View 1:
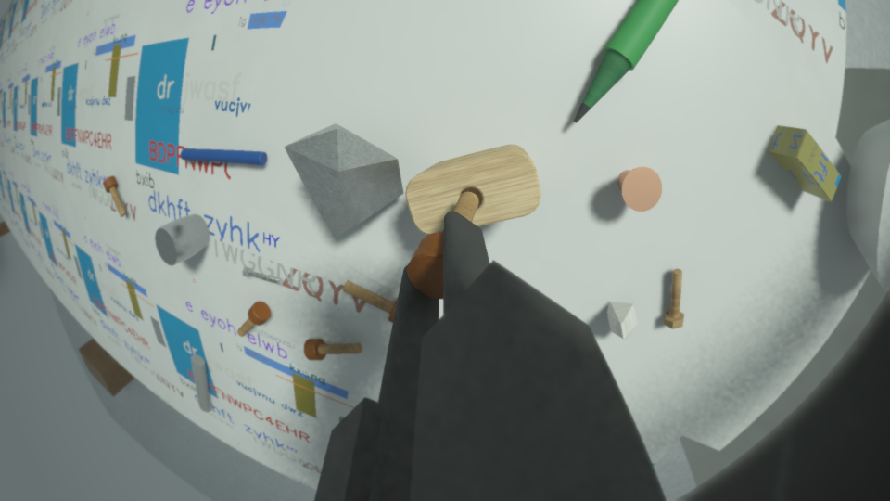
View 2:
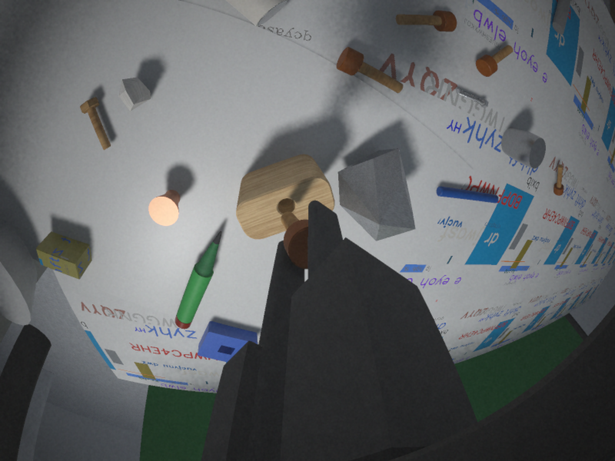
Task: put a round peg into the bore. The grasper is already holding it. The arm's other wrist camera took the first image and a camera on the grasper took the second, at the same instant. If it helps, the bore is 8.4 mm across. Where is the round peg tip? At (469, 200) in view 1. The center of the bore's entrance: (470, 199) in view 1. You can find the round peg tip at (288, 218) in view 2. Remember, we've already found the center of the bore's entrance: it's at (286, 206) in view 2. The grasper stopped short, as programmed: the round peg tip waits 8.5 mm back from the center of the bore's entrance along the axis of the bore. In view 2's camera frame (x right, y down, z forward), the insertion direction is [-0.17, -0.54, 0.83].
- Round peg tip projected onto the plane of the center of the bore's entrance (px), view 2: (286, 209)
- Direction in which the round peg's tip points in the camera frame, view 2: [-0.26, -0.28, 0.92]
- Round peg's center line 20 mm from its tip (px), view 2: (297, 231)

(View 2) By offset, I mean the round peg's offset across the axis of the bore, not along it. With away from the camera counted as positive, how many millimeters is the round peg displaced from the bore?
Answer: 1.5 mm

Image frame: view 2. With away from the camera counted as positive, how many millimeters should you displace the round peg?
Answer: -1.5 mm
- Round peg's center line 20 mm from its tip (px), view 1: (454, 235)
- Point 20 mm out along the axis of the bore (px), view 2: (291, 229)
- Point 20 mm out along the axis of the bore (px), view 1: (463, 214)
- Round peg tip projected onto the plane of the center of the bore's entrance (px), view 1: (471, 195)

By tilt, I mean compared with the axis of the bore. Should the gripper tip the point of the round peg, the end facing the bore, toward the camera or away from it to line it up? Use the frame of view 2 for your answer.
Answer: Toward the camera

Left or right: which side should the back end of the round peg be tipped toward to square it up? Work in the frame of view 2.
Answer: Left

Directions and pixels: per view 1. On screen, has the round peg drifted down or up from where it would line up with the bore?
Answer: Up

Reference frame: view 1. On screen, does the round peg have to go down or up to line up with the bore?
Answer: Down

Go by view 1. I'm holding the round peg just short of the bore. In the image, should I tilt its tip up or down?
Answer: Down

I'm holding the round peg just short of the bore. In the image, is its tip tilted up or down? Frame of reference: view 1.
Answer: Up
